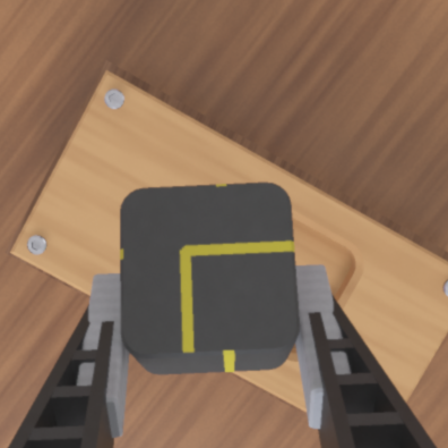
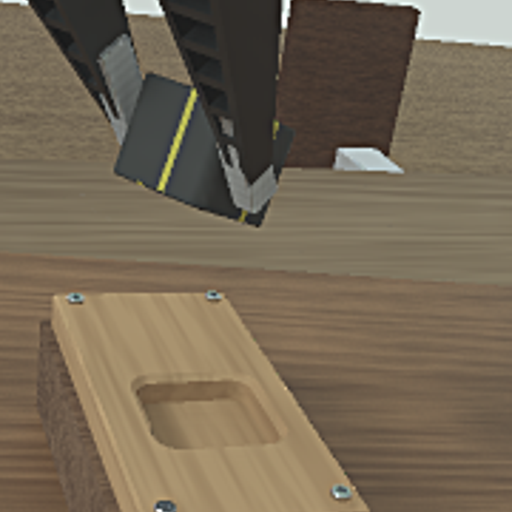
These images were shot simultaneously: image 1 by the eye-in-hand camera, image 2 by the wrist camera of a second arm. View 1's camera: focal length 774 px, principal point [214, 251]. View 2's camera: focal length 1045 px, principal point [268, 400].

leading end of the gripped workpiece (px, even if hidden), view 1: [211, 297]
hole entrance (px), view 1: [282, 281]
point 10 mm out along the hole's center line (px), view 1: [286, 287]
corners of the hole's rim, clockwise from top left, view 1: [259, 198], [364, 257], [305, 362], [200, 305]
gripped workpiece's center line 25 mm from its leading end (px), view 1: [207, 266]
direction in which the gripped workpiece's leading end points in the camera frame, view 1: [0.02, 0.27, 0.96]
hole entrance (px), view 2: [208, 407]
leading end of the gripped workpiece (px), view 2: [187, 200]
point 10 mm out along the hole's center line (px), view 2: [213, 374]
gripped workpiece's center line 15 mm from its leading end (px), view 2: [208, 142]
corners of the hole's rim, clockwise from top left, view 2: [132, 378], [246, 373], [287, 438], [164, 447]
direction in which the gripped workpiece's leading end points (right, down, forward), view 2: [-0.35, 0.91, 0.20]
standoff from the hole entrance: 49 mm
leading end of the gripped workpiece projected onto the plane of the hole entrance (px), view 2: [166, 371]
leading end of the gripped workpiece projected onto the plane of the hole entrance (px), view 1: [209, 267]

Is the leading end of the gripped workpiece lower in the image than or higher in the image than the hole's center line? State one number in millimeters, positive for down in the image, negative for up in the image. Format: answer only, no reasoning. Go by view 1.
-4

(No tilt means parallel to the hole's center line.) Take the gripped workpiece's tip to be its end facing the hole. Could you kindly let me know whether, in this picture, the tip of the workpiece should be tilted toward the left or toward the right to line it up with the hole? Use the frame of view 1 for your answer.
The tip should be tilted toward the left.

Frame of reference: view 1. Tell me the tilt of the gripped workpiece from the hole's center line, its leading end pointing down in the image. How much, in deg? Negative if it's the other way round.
21

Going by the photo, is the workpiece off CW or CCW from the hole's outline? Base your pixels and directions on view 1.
It's off 31° CCW.

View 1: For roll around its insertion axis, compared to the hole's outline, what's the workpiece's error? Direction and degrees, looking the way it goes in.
Counterclockwise 31°

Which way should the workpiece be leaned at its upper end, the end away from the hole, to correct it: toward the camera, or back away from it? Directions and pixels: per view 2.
Toward the camera

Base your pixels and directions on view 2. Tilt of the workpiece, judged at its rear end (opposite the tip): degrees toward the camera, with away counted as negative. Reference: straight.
-18°
